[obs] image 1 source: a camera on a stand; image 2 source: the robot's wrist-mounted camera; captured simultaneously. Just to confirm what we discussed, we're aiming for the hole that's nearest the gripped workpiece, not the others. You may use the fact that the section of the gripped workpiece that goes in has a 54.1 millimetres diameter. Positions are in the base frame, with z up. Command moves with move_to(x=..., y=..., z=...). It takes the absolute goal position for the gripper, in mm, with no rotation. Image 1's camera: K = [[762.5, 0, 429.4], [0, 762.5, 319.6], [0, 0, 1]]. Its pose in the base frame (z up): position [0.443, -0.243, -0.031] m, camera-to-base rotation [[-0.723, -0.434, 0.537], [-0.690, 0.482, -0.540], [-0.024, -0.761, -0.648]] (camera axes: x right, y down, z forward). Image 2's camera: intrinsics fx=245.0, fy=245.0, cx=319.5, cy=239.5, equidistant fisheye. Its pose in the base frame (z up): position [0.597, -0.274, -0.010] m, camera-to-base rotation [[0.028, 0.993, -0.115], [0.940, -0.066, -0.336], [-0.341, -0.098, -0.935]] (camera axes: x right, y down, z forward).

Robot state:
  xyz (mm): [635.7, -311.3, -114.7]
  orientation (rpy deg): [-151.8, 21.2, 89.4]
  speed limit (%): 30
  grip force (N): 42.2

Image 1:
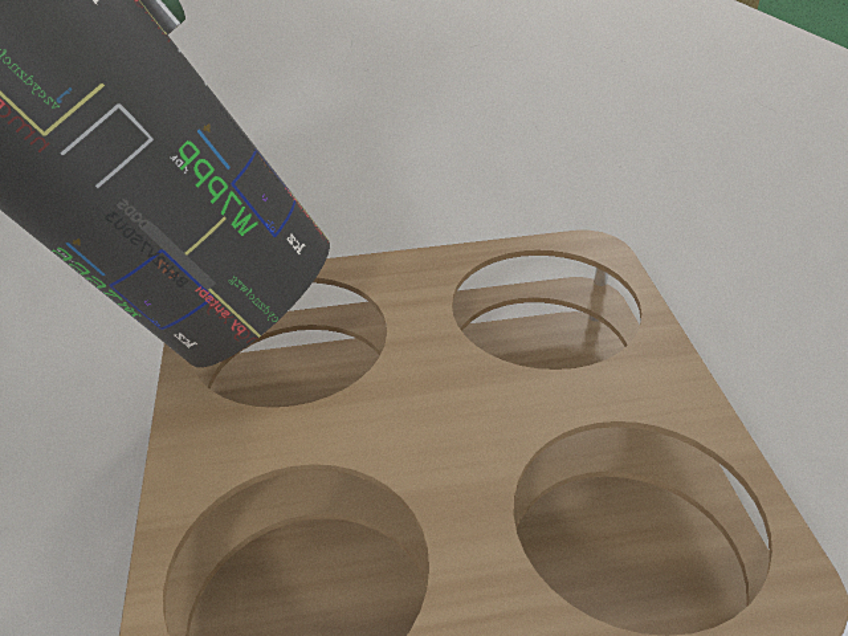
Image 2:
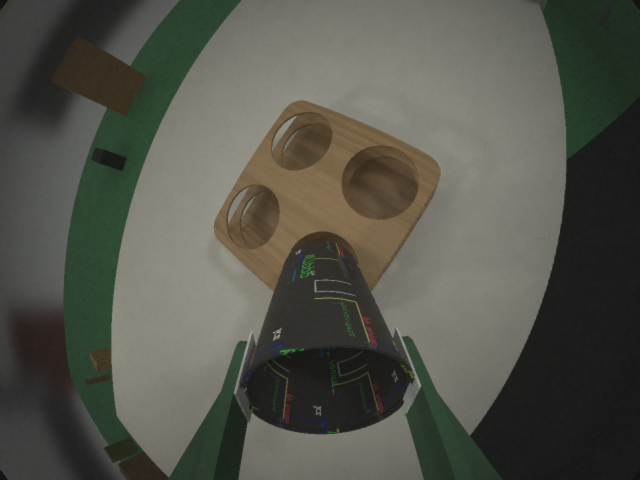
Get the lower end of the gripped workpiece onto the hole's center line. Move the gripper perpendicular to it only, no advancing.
move_to(x=631.4, y=-316.7, z=-114.7)

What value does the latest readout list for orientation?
[-151.8, 21.2, 89.4]
